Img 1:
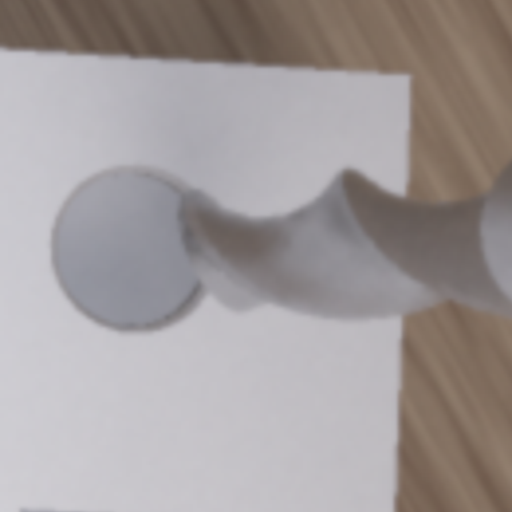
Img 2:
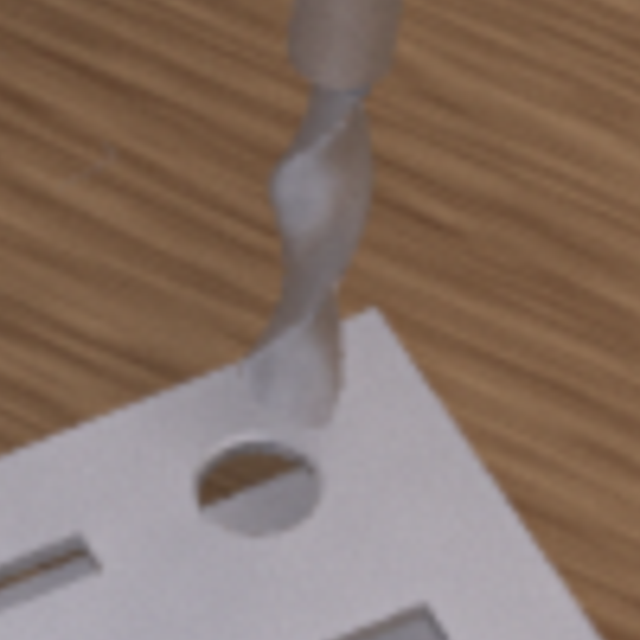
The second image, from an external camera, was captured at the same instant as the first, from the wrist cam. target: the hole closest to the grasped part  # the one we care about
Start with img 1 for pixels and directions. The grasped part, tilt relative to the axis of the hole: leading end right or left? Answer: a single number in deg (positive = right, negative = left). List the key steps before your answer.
Leading end at (216, 250)
30 mm back along its center line: (415, 240)
If it were straight, that would be at (348, 239)
The difference has a component of 69.1 px right
At about 16.32 px/mm, that's 69.1 / 16.32 = 4.2 mm
Its back end leans asin(4.2 / 30) = 8° that way, so its leading end points left
=> -8

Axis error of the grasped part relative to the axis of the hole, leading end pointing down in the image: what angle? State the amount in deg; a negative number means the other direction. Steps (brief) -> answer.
Leading end at (216, 250)
30 mm back along its center line: (415, 240)
If it were straight, that would be at (348, 239)
The difference has a component of 0.5 px down in the image
At about 16.27 px/mm, that's 0.5 / 16.27 = 0.0 mm
Its back end leans asin(0.0 / 30) = 0° that way
=> 0
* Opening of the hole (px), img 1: (134, 248)
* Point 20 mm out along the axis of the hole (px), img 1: (202, 241)
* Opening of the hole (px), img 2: (257, 484)
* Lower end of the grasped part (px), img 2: (287, 402)
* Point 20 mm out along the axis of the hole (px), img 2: (252, 354)
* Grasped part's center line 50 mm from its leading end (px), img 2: (343, 28)
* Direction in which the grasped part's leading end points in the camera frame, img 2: [-0.12, 0.66, 0.75]
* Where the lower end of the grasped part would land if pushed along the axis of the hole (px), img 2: (289, 473)
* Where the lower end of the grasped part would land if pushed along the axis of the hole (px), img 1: (179, 254)

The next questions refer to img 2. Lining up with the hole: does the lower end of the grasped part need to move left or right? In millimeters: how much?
Left, 3.2 mm

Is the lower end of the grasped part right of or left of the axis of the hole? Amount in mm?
Right, 3.2 mm
